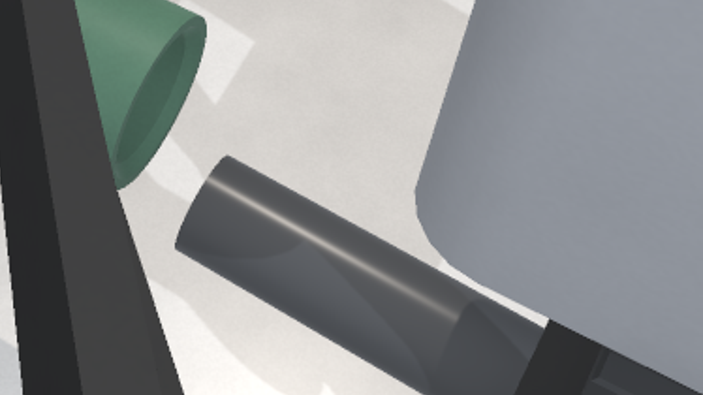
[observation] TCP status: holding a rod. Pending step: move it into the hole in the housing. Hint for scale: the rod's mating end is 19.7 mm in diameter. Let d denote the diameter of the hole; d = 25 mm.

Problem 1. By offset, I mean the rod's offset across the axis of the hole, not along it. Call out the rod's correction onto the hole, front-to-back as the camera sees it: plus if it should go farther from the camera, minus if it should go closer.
-23.0 mm

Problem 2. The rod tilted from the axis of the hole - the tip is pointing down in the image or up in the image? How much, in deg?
up, 2°

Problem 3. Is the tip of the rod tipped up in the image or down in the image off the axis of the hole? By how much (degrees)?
up, 2°

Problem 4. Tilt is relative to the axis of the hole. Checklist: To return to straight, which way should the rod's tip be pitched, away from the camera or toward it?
The tip should be pitched 2° away from the camera.

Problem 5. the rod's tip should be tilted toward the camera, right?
no

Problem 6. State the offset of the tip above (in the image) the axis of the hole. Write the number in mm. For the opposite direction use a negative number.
-11.9

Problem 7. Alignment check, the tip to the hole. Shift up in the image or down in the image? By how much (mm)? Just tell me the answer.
up, 11.9 mm
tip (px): [202, 202]
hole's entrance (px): [159, 103]
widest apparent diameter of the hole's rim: 146 px
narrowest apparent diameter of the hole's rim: 36 px
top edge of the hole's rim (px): [192, 38]
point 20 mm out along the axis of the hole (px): [267, 158]
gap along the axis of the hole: 9.7 mm
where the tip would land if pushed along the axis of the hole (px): [155, 177]
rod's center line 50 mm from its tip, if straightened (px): [472, 346]
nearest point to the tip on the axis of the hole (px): [210, 129]
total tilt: 2°
